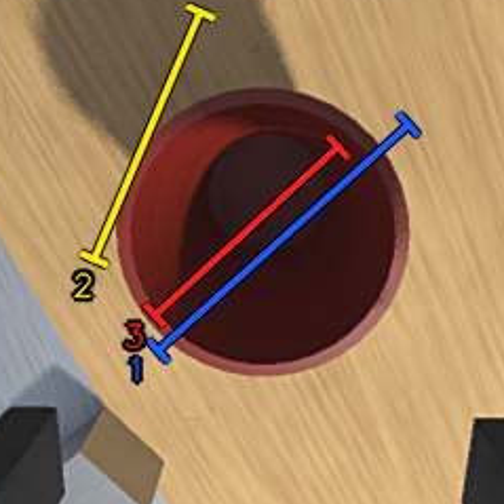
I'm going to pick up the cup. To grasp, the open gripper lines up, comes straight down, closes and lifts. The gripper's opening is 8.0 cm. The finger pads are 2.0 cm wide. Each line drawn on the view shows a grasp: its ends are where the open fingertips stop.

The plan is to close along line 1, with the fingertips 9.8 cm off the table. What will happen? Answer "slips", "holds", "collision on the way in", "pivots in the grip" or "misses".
misses
